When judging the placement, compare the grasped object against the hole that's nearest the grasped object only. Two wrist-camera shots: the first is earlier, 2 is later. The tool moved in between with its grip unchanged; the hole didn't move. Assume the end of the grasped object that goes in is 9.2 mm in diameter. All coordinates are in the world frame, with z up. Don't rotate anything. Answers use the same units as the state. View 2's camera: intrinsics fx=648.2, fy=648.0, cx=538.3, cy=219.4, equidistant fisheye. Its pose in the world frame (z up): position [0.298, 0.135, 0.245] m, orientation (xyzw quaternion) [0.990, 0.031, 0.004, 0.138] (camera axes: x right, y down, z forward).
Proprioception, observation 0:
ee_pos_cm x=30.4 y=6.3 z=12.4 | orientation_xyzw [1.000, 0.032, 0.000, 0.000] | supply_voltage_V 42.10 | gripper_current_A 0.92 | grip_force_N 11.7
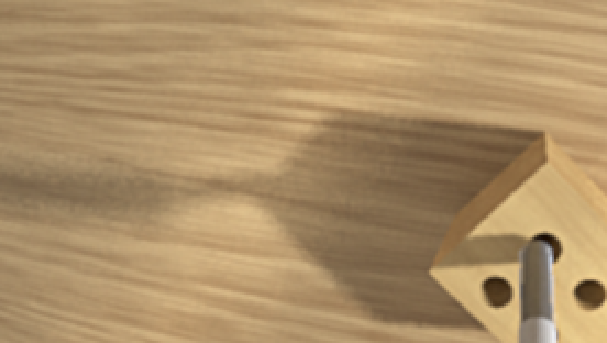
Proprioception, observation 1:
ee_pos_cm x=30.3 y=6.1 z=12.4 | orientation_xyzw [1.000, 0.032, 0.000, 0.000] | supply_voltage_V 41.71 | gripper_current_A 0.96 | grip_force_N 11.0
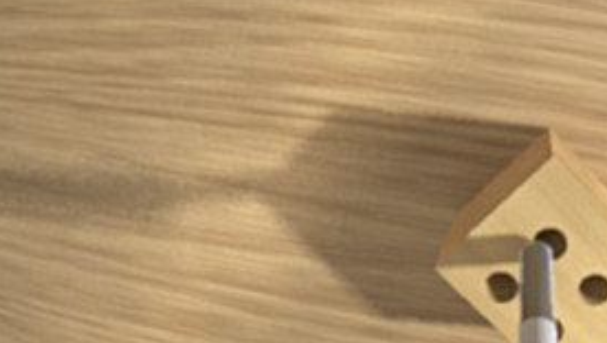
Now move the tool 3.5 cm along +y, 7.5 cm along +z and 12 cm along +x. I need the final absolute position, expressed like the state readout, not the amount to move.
x=42.3 y=9.6 z=19.9
